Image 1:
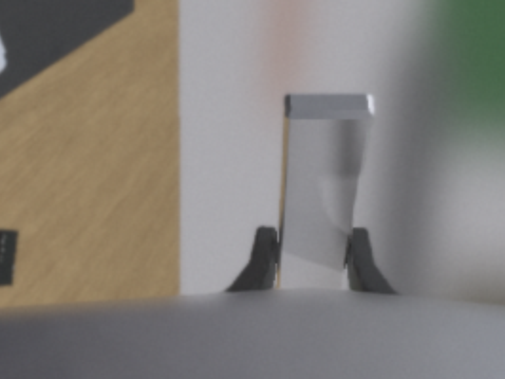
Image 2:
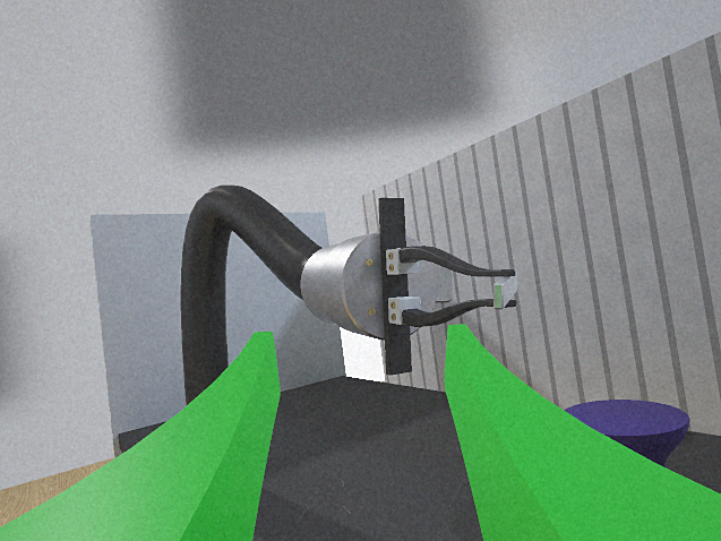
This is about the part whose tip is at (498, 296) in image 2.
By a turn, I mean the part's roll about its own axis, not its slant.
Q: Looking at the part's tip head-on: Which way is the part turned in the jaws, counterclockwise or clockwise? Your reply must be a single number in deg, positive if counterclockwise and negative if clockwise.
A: -4
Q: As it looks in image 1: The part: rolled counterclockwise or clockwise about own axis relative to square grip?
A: counterclockwise
